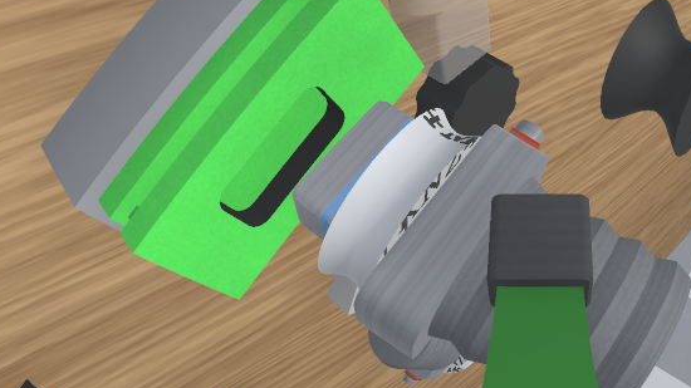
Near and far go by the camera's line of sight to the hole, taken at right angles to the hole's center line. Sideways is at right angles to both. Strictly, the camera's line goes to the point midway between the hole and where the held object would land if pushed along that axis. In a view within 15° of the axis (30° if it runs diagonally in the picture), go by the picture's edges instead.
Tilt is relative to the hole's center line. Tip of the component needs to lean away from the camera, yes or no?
Yes
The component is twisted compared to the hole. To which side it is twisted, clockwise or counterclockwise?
Clockwise
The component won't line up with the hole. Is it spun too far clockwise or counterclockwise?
It's spun 19° too far clockwise.
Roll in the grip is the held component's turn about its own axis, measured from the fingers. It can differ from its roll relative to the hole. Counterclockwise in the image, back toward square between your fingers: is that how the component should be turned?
No
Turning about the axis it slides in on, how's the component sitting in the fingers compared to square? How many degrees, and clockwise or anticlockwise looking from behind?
2 degrees anticlockwise
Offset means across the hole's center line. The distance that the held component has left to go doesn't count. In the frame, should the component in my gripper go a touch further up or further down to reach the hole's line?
down
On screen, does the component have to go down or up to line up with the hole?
Down
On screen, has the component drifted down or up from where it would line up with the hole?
Up
